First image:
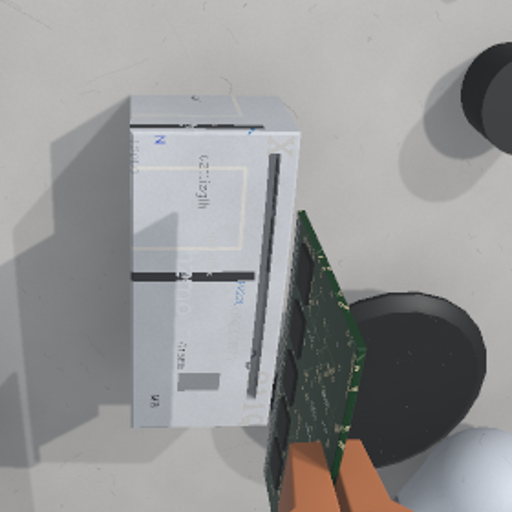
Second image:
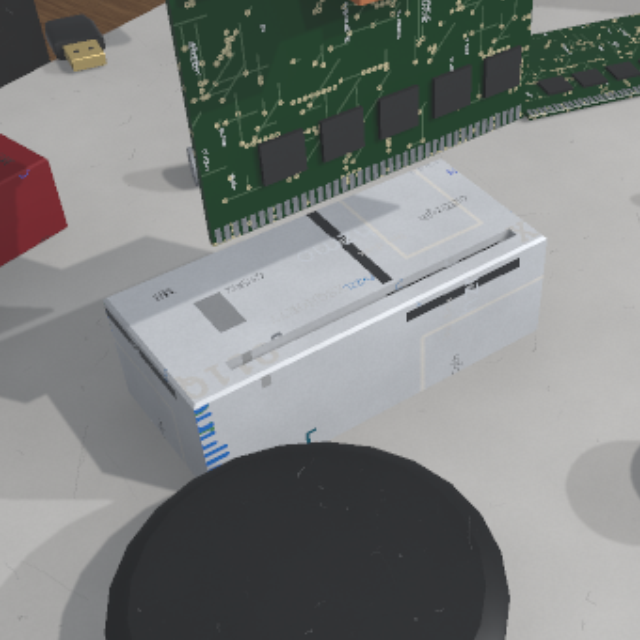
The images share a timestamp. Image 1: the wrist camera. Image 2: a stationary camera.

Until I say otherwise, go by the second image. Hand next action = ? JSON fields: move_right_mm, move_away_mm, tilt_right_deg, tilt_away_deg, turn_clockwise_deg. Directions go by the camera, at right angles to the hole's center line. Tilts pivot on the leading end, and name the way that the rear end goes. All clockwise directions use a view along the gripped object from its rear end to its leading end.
{"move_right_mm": -0.4, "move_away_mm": -0.3, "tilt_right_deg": 0, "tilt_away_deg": 0, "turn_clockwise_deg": 0}
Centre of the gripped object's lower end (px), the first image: (283, 356)
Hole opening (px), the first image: (263, 288)
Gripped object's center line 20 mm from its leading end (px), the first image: (297, 408)
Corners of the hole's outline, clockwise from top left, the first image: (269, 155), (280, 155), (255, 398), (246, 398)
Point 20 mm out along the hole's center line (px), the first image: (274, 328)
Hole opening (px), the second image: (380, 294)
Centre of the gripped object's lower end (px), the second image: (378, 176)
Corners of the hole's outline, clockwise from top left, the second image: (226, 361), (507, 229), (515, 235), (233, 369)
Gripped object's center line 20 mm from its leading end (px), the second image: (375, 93)
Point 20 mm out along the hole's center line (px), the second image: (378, 226)
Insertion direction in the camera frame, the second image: [-0.02, 0.68, 0.73]
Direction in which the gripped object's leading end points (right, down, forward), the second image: [-0.02, 0.68, 0.73]
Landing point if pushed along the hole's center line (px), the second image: (382, 293)
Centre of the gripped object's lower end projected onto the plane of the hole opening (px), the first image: (263, 287)
